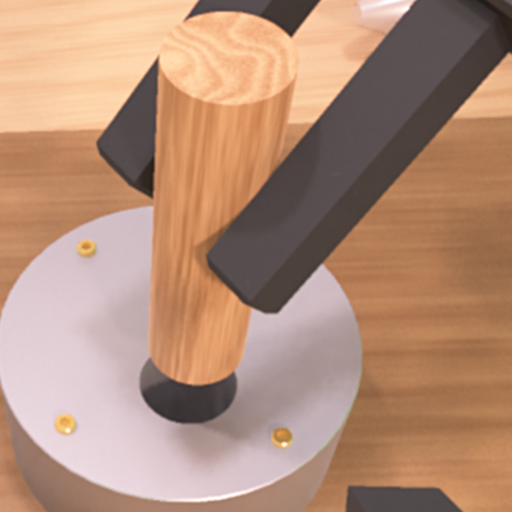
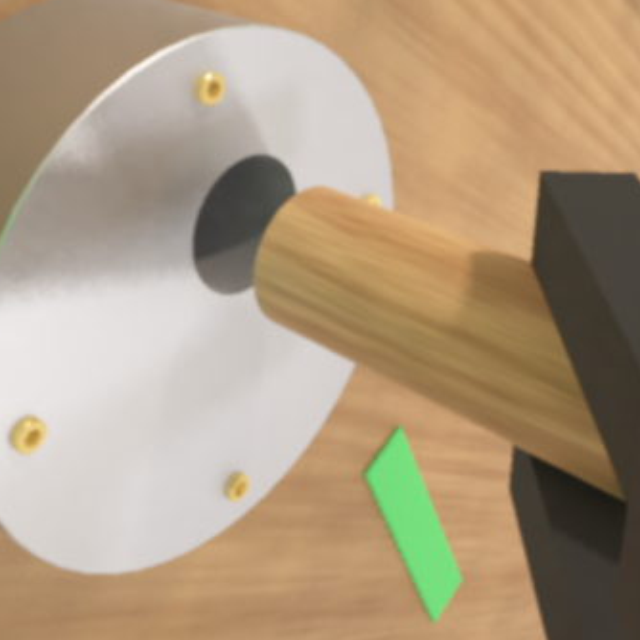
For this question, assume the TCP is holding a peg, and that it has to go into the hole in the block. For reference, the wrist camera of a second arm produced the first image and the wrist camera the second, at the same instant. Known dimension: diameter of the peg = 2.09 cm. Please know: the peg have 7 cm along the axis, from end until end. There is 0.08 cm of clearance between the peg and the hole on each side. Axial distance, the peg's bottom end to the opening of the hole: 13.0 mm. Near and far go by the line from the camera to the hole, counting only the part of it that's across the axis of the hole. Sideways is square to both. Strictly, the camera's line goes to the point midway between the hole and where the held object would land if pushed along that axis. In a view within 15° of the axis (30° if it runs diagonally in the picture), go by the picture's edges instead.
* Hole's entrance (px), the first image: (188, 382)
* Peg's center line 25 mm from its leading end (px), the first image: (205, 264)
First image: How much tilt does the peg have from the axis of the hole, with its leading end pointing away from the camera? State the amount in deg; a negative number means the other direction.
0
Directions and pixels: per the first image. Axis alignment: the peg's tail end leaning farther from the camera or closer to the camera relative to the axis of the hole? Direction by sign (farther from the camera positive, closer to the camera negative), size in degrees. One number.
0
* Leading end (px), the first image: (196, 344)
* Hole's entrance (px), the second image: (247, 224)
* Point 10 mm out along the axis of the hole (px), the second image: (295, 245)
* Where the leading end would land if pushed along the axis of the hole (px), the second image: (241, 227)
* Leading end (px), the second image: (304, 255)
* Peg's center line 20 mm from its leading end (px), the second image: (417, 304)
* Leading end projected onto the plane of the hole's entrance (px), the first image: (192, 379)
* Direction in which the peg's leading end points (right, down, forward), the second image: [-0.74, -0.23, 0.64]
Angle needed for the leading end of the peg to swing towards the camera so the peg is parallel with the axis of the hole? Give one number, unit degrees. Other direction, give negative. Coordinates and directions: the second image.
0
